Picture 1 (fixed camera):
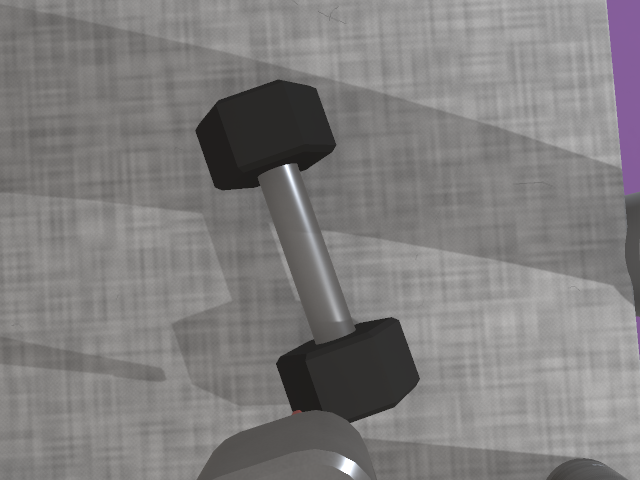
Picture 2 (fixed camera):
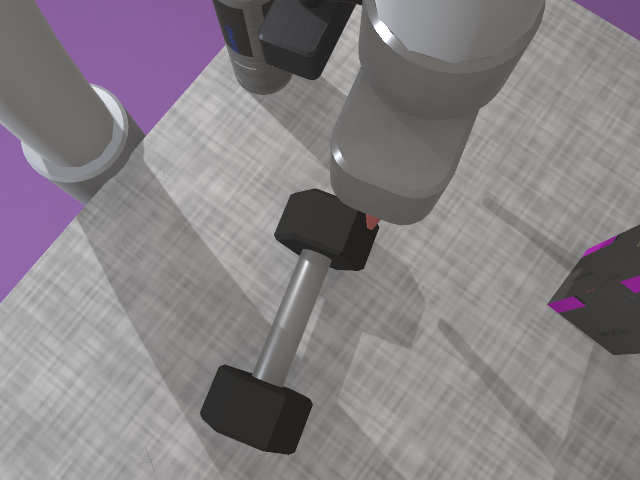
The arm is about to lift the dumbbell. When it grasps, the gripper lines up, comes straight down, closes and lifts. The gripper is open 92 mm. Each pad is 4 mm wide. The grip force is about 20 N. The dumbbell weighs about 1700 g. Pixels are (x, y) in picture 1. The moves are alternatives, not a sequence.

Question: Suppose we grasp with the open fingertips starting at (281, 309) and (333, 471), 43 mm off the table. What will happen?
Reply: It slips out of the fingers as they lift.

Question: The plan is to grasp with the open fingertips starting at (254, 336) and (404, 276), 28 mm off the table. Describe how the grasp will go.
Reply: It swings in the fingers, since they grip too far from its center of mass.
